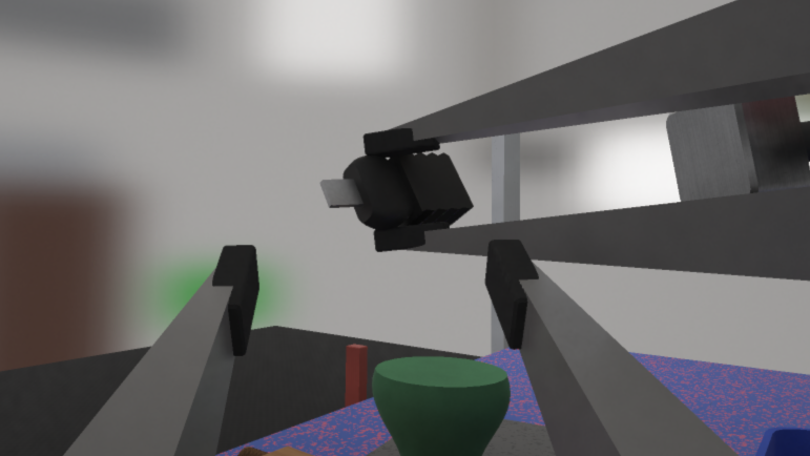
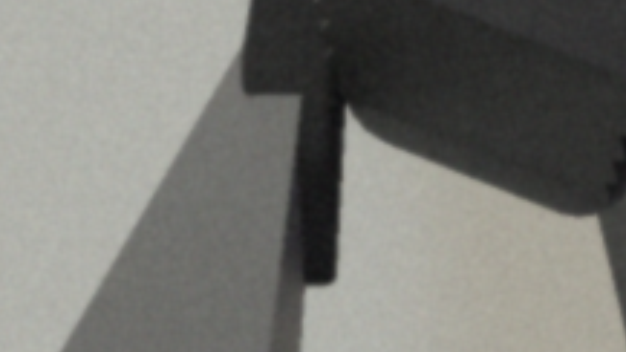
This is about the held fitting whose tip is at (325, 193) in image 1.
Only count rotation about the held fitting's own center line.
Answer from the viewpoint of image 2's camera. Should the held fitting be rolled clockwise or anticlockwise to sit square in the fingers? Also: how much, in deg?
24° anticlockwise
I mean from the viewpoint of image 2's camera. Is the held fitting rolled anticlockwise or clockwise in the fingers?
Clockwise
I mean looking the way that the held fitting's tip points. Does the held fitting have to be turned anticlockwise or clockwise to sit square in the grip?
Anticlockwise
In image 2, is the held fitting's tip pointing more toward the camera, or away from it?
Away
